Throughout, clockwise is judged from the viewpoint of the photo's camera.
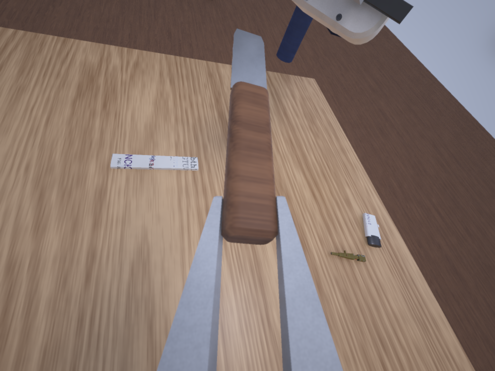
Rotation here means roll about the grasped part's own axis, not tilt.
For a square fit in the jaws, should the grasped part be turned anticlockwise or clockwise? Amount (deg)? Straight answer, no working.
Anticlockwise, 17°

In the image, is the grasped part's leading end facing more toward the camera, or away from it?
Away
